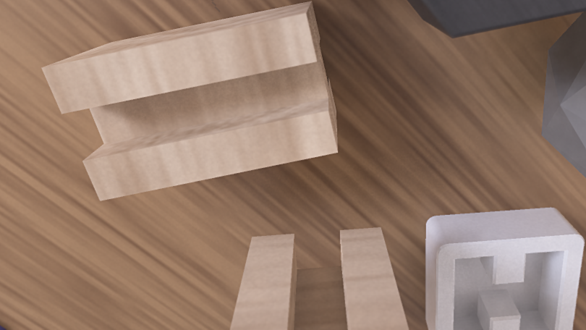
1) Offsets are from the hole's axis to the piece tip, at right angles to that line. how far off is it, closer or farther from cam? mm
closer, 27.6 mm
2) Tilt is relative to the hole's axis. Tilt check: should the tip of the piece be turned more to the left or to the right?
right
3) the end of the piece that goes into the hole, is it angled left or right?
left
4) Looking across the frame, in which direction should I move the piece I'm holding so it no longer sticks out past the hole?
To the right.
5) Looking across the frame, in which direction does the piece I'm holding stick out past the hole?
To the left.
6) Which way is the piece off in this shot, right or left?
It's off to the left.
